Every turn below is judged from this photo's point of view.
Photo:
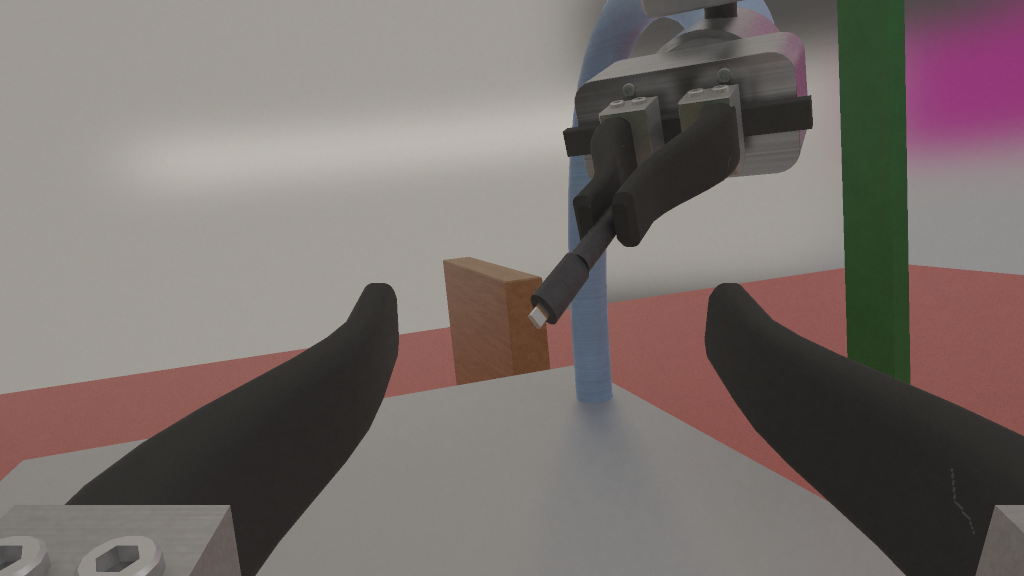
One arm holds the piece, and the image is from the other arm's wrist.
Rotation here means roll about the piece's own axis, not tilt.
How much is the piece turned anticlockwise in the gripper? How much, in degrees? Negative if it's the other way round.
28
